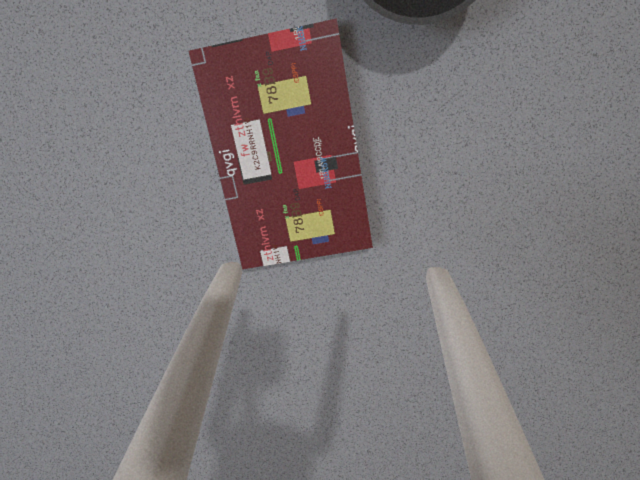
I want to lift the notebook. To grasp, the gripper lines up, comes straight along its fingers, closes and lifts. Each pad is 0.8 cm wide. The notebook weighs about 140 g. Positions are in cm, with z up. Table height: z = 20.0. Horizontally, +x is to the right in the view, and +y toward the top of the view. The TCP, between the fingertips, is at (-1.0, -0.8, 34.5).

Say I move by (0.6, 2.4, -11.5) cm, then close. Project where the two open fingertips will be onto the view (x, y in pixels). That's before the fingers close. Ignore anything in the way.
(292, 172) and (397, 173)

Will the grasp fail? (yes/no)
yes
